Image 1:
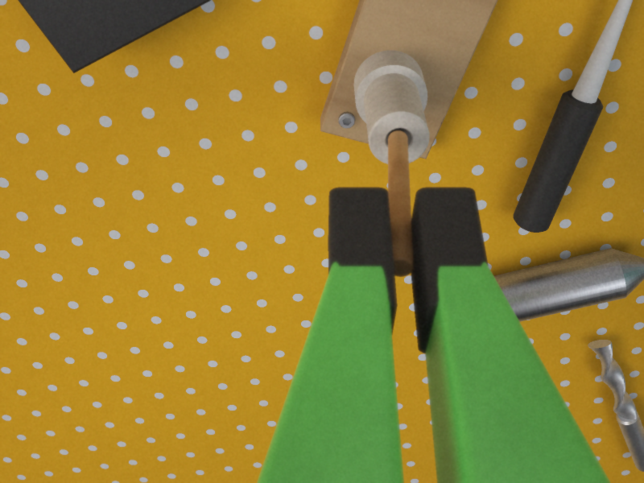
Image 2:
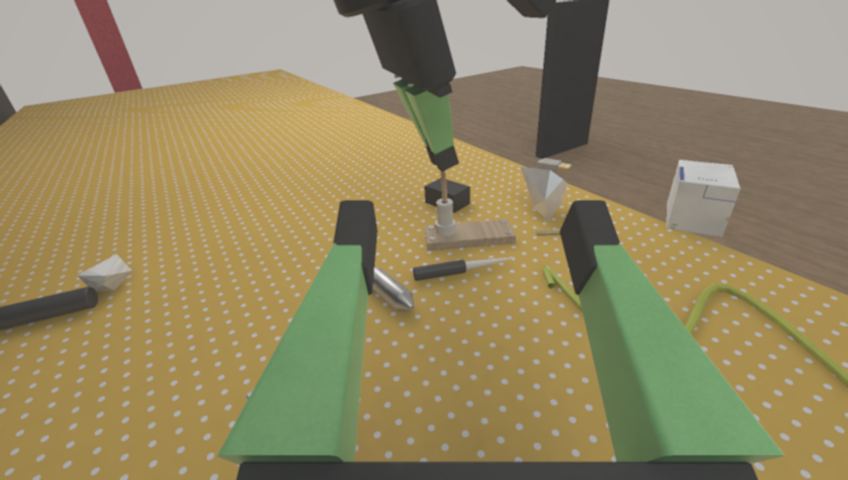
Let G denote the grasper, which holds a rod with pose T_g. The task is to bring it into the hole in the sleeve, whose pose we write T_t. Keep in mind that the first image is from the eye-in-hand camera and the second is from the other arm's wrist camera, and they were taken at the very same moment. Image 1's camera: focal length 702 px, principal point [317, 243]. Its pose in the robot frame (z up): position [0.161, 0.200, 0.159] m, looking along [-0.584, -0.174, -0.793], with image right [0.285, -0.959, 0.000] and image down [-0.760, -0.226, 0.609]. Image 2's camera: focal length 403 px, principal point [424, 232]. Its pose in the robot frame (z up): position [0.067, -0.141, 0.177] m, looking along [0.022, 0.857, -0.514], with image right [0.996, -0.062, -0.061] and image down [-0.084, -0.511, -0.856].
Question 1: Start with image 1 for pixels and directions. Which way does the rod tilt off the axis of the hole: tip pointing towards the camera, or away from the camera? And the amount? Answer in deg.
away, 1°
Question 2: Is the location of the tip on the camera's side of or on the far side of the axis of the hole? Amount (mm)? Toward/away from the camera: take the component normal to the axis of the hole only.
camera's side, 0.6 mm
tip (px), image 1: [397, 138]
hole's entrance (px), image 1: [399, 140]
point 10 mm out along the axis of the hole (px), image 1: [403, 163]
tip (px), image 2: [444, 201]
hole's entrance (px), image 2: [444, 201]
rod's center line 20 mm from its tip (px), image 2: [443, 178]
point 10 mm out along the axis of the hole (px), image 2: [444, 190]
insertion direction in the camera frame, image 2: [0.06, 0.86, 0.51]
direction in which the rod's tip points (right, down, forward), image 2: [0.08, 0.89, 0.45]
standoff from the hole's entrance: 0.3 mm
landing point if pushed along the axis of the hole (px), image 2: [444, 201]
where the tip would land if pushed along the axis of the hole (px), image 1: [397, 138]
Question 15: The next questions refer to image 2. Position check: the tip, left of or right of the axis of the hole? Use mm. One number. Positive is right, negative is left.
0.4
